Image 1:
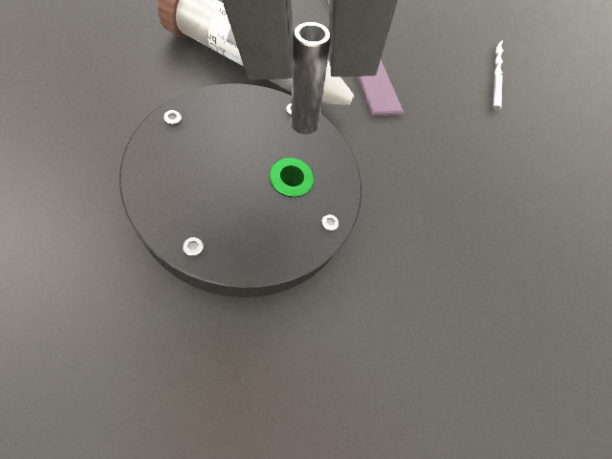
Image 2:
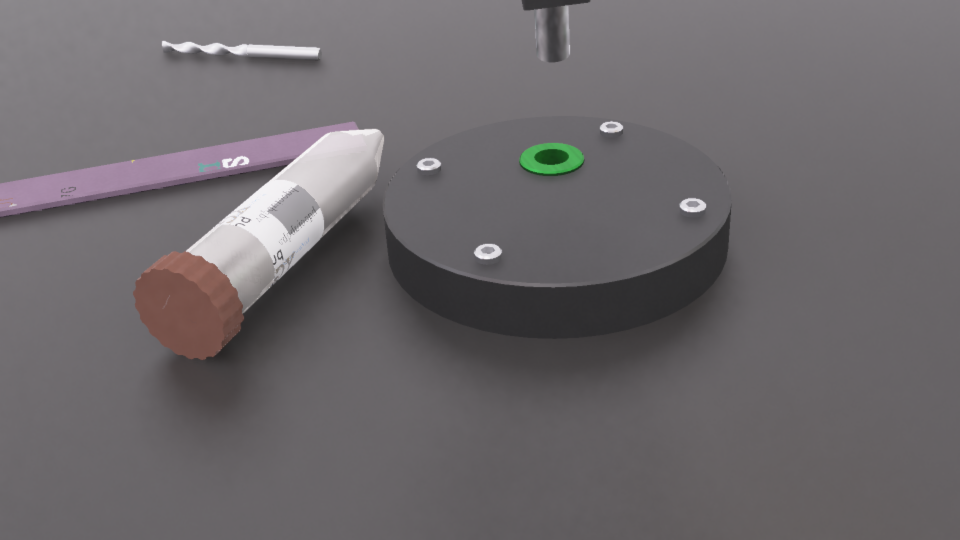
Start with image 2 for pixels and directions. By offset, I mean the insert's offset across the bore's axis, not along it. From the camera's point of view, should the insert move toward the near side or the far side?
Toward the far side.

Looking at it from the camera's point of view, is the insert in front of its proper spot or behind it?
front

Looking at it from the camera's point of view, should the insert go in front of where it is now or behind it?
behind

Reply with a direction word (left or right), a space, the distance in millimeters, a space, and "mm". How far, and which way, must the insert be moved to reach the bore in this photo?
left 1 mm

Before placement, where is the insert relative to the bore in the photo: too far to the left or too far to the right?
It's too far to the right.

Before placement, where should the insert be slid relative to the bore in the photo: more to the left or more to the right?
It should be slid more to the left.

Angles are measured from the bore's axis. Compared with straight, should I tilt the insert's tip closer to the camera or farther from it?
Closer to the camera.

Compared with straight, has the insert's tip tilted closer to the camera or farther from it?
Farther from the camera.

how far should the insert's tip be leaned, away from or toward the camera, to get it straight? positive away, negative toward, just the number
-8°
